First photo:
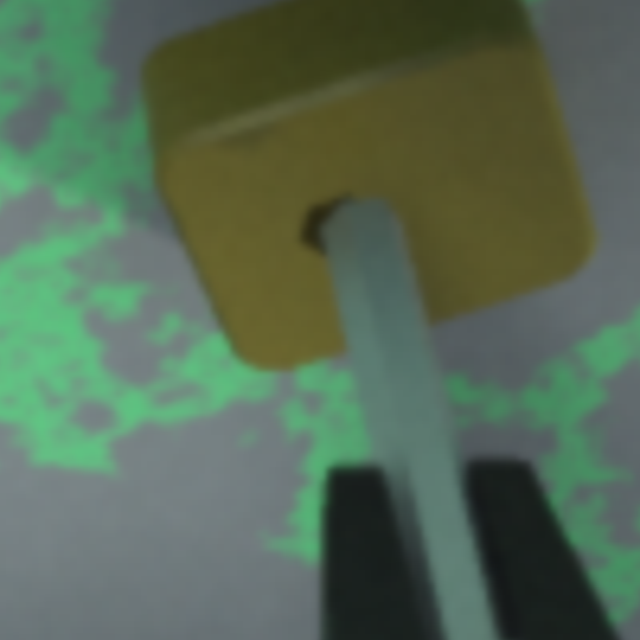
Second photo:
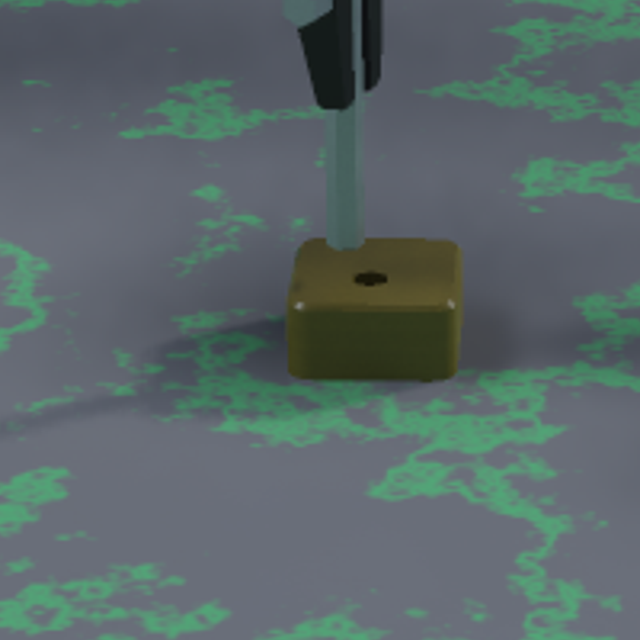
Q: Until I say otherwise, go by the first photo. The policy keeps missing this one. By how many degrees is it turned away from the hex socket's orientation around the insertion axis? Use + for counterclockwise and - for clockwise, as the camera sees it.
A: -21°
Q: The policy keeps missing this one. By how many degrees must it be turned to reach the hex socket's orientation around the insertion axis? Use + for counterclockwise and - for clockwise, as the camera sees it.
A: 21°
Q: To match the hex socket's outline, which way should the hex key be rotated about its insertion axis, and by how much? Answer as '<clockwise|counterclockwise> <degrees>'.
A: counterclockwise 21
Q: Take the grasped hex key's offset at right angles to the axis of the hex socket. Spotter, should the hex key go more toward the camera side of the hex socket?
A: No
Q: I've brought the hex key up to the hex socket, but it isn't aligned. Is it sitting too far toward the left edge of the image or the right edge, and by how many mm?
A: The right edge, 1.7 mm
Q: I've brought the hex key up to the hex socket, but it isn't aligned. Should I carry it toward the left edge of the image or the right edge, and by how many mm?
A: The left edge, 1.7 mm
